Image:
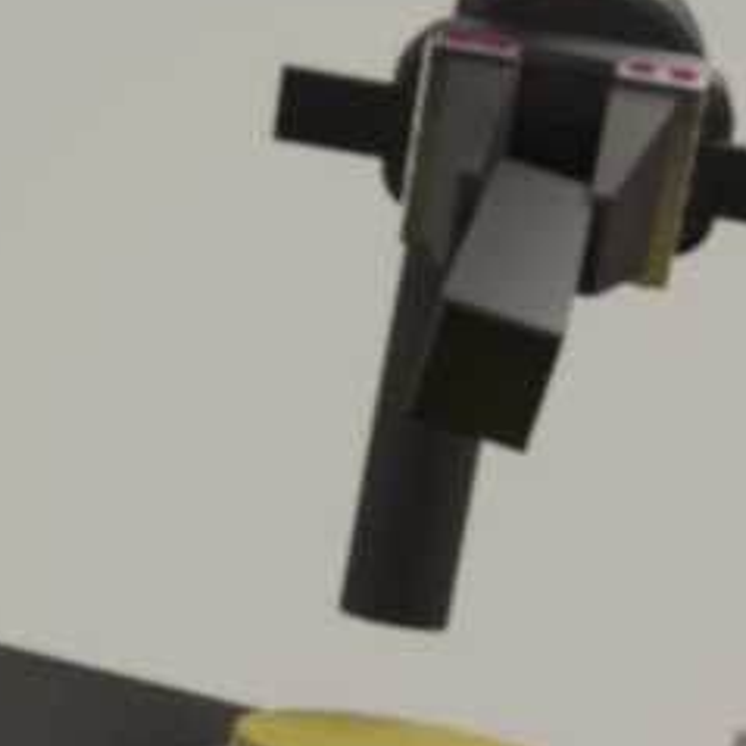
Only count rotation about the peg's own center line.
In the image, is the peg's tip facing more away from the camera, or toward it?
Toward

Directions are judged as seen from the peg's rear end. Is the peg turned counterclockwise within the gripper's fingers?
Yes

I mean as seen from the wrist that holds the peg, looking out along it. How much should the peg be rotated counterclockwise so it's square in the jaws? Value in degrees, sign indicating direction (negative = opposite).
-8

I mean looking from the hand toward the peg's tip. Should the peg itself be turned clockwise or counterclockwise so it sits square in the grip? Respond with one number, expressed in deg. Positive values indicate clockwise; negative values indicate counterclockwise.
8

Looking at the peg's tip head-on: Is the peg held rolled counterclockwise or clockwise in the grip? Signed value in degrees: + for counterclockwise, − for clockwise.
-8
